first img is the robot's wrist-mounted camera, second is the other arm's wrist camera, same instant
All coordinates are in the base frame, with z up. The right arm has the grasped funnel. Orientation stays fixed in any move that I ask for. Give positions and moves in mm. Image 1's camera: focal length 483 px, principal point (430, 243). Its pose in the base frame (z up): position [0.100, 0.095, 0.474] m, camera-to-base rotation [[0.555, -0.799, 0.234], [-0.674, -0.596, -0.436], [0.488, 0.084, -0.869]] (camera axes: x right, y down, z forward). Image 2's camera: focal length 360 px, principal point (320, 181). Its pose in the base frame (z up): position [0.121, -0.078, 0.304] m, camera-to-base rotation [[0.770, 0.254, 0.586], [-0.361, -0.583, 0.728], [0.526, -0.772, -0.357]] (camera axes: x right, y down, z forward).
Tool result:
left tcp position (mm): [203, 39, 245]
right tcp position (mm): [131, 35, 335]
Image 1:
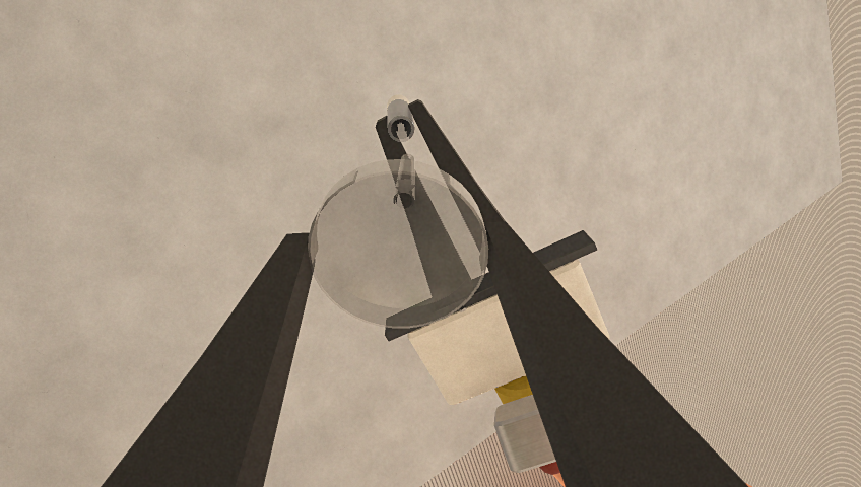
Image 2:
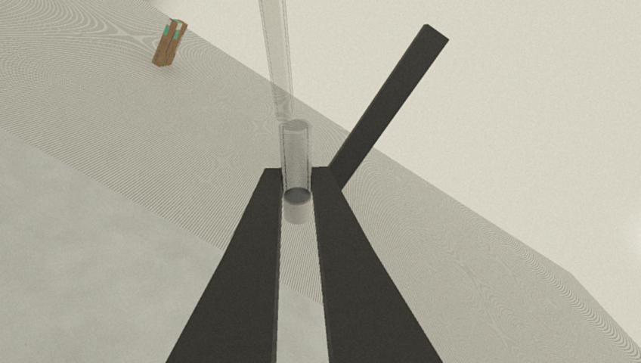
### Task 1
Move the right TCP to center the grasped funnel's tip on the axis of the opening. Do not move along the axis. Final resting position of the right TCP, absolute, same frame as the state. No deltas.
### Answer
[137, 46, 338]
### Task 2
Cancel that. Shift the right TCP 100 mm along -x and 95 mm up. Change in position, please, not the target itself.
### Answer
[-100, 0, 95]
